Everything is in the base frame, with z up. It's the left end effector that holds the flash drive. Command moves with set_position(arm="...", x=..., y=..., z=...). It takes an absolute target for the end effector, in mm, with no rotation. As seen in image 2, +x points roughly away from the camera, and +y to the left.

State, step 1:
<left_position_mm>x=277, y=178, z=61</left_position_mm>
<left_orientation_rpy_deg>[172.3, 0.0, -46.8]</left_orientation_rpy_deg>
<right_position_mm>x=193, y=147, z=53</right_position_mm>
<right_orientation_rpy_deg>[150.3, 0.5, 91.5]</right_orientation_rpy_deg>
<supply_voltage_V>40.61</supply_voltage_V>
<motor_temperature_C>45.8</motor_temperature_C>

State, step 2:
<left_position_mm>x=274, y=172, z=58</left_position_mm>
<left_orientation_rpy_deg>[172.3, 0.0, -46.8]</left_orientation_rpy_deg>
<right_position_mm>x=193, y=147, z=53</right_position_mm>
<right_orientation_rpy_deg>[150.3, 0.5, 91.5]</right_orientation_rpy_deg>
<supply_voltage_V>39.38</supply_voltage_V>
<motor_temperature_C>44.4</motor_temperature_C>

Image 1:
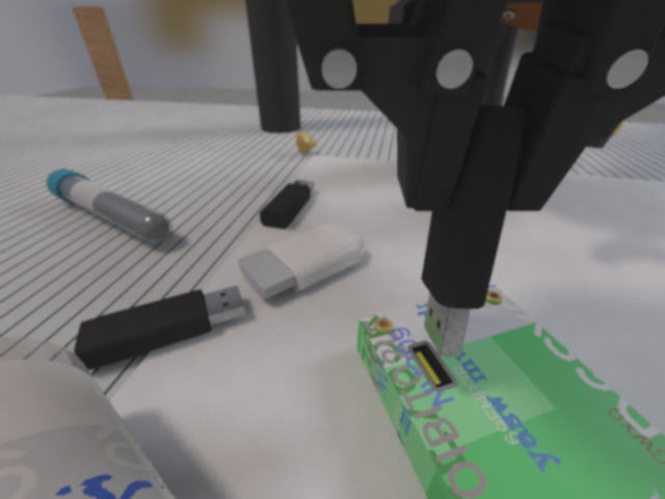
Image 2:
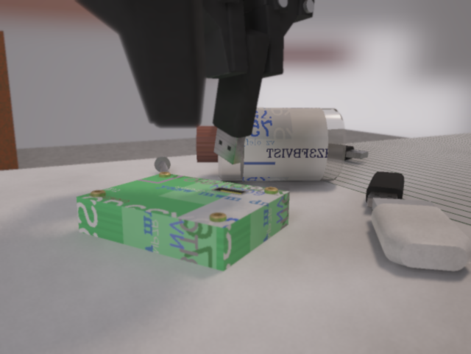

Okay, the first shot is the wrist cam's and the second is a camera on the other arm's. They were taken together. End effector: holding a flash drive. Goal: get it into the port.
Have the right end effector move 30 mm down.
set_position(arm="right", x=193, y=147, z=23)
